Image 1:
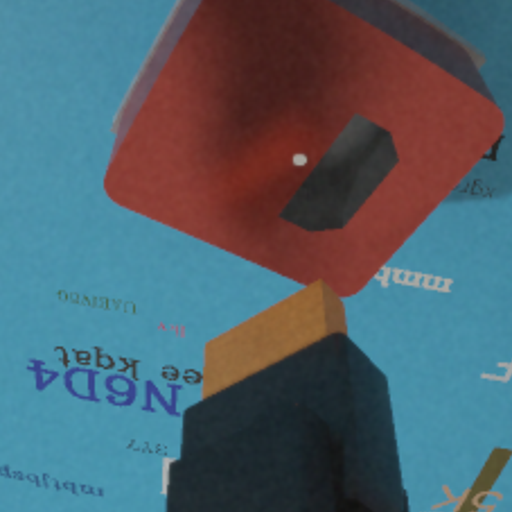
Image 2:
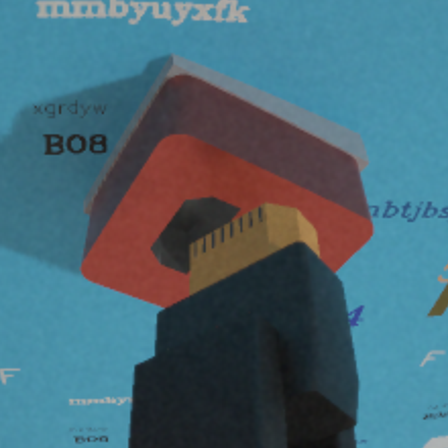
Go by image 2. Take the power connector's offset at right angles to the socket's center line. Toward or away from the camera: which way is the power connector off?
Toward the camera

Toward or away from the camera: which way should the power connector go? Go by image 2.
Away from the camera

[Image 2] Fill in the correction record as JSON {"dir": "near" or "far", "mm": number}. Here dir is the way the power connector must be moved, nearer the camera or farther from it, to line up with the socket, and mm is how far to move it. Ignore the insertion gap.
{"dir": "far", "mm": 15.6}

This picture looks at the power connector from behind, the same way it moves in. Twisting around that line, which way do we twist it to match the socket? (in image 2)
Counterclockwise.

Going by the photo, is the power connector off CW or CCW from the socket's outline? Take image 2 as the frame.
It's off 22° CW.

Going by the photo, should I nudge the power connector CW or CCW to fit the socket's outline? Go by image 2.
Nudge it 22° CCW.

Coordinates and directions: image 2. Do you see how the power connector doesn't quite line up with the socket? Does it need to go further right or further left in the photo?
It needs to go further left.
